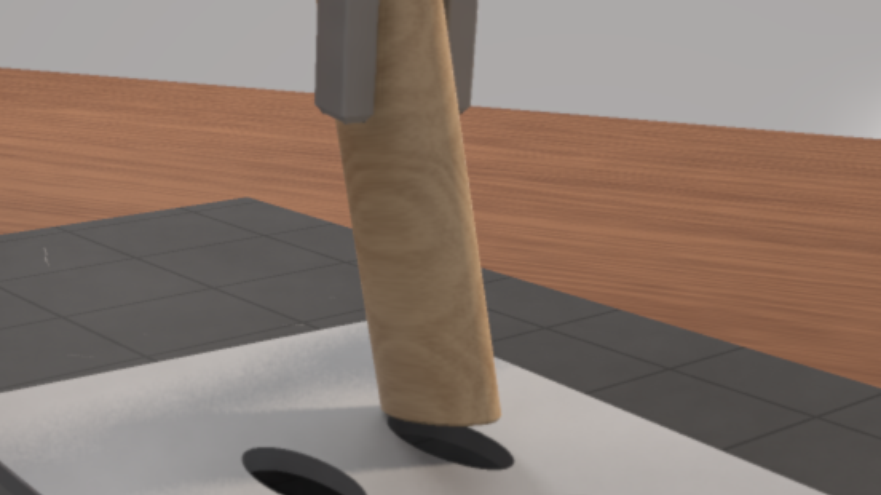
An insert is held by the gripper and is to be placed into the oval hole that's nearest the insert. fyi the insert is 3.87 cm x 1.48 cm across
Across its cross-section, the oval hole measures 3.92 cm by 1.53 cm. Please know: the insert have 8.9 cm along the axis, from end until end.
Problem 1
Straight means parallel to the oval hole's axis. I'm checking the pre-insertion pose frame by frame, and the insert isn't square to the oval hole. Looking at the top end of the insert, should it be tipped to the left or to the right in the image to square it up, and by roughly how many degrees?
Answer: To the right, about 7.3°

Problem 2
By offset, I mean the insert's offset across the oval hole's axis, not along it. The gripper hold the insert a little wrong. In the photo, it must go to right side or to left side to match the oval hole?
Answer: Right side

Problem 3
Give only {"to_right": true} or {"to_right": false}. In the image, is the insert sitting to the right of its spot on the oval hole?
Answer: {"to_right": false}

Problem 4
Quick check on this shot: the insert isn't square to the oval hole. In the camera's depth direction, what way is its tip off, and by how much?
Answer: Toward the camera, 7.8°

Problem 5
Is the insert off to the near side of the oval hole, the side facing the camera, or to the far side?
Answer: far

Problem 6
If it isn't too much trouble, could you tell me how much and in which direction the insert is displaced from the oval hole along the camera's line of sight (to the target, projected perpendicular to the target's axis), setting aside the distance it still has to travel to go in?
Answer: 6 mm away from the camera
